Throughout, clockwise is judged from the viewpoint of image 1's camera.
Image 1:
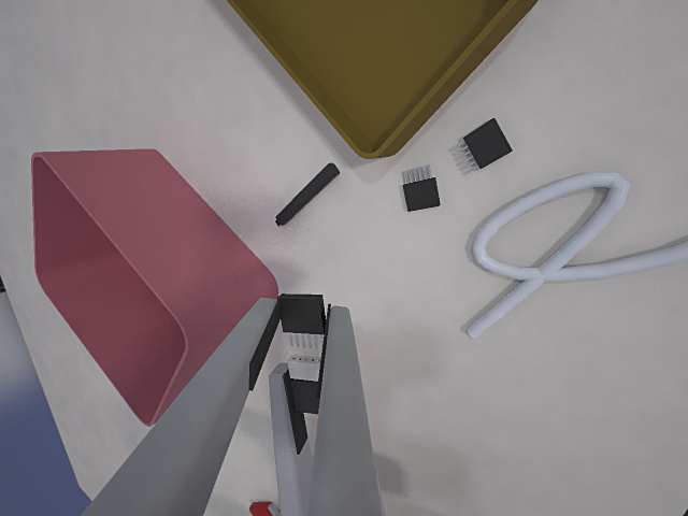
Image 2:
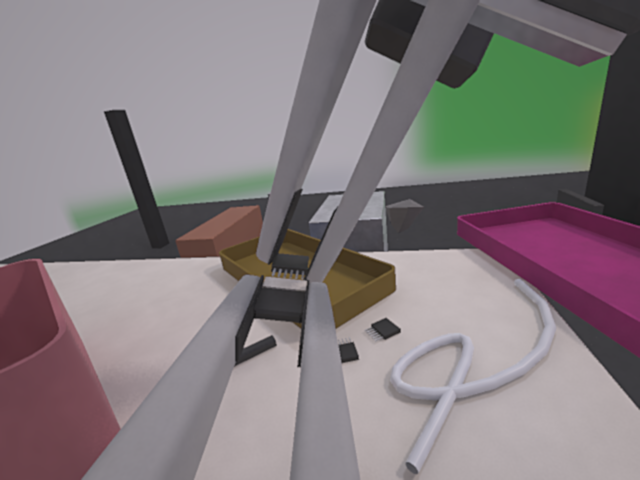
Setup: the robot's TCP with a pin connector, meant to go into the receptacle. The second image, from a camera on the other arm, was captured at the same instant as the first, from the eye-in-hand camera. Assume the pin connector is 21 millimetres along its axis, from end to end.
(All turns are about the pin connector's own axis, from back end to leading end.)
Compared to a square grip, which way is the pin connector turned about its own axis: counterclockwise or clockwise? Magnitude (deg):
clockwise, 17°
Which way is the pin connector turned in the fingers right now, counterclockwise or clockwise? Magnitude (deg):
clockwise, 17°
